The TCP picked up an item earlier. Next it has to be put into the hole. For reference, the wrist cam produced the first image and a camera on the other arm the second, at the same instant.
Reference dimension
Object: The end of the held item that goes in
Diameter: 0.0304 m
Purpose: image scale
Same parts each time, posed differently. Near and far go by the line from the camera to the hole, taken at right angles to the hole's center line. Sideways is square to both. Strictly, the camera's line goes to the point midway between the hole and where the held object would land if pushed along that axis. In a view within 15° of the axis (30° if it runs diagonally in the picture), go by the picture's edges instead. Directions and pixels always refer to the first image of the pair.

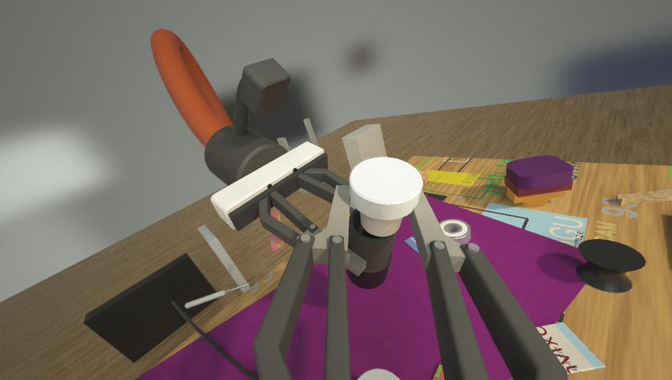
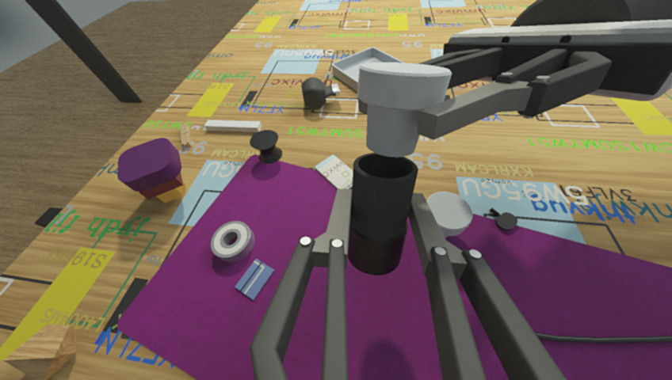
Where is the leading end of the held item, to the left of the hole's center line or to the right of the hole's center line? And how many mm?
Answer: 5 mm right
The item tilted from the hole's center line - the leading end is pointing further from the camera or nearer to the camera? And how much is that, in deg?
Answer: 1° further
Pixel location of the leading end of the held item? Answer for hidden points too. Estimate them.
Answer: (380, 220)
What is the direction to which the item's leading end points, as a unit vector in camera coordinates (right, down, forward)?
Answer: [0.06, 0.73, 0.68]

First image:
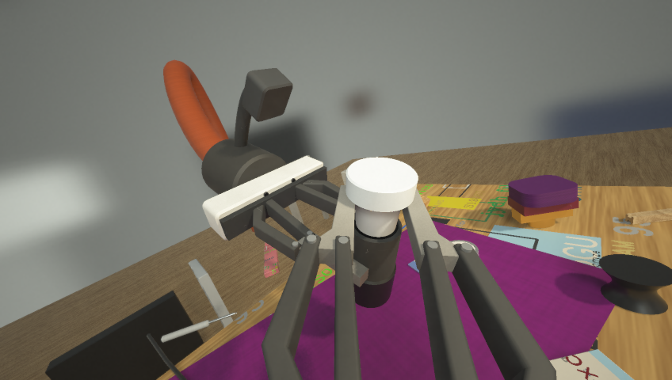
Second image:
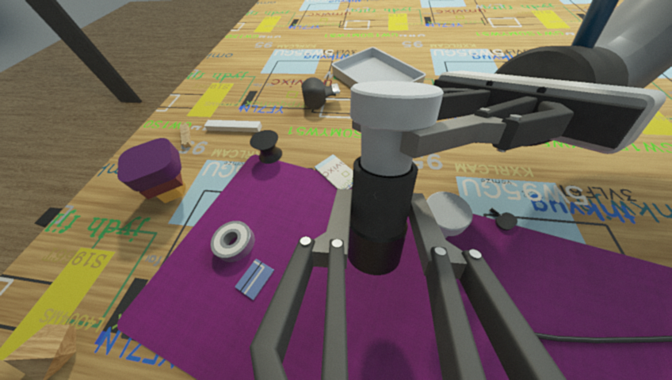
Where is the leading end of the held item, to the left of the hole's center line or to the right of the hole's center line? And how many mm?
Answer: 0 mm
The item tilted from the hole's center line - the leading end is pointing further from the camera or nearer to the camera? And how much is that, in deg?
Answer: 0°
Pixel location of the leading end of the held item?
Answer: (375, 222)
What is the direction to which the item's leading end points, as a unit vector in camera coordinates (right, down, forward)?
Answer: [0.01, 0.83, 0.55]

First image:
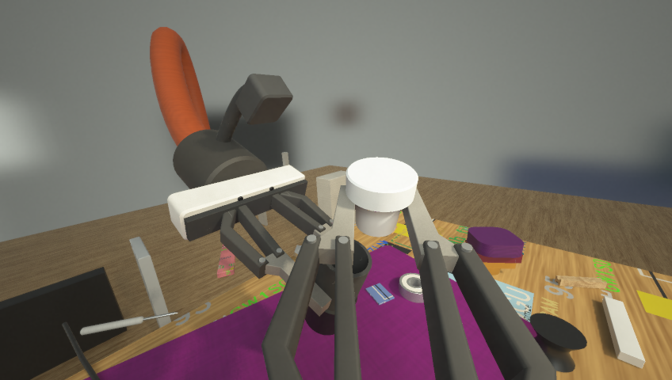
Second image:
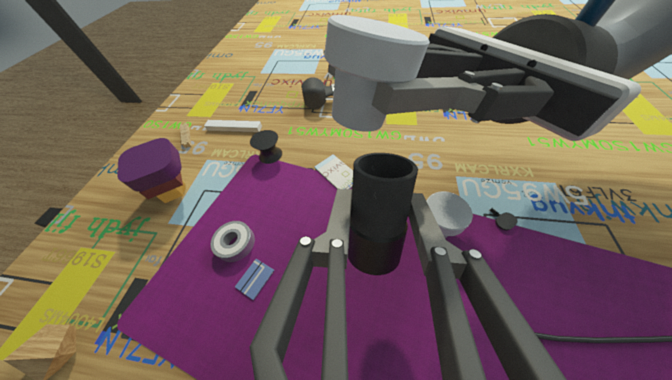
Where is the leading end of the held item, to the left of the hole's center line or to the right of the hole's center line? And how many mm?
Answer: 9 mm right
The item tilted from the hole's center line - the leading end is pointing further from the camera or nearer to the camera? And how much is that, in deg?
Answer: 6° further
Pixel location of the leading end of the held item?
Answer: (375, 222)
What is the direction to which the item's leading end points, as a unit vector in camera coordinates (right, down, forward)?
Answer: [0.01, 0.83, 0.55]

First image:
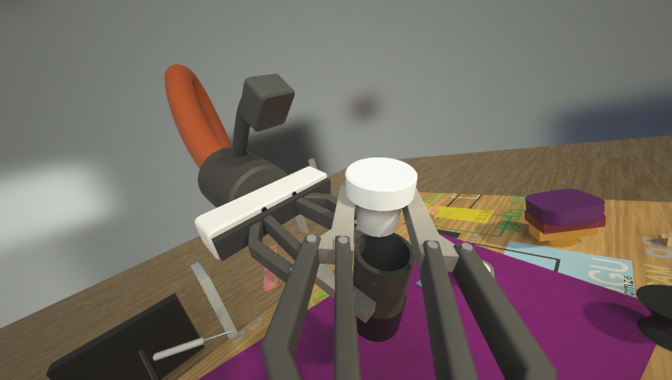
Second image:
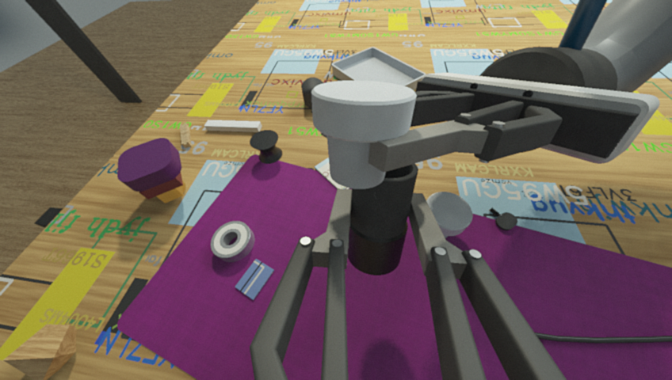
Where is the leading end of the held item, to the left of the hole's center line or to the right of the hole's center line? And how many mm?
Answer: 7 mm left
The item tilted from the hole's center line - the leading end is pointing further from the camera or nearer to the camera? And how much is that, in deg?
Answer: 0°
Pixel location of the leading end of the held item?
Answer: (376, 222)
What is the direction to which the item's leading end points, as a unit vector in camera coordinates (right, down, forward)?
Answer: [0.04, 0.85, 0.53]

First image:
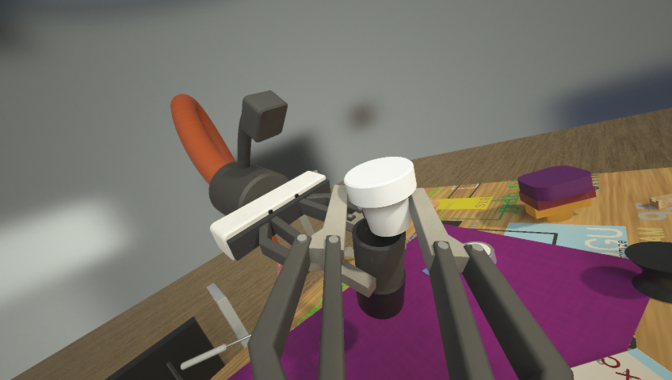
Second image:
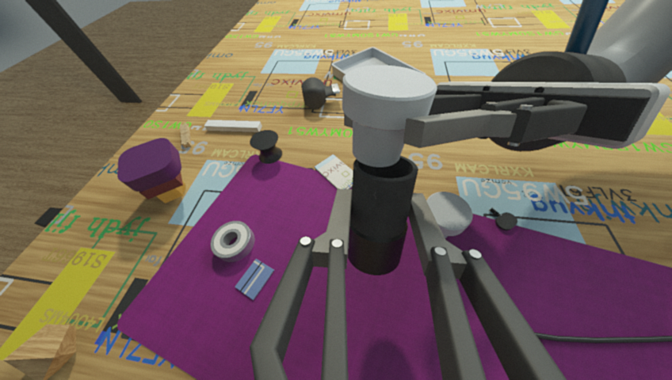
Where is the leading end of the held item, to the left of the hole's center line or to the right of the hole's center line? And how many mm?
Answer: 8 mm right
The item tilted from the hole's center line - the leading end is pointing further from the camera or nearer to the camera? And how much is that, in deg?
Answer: 4° nearer
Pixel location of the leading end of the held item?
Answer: (389, 223)
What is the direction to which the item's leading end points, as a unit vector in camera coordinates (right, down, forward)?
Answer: [0.29, 0.87, 0.40]
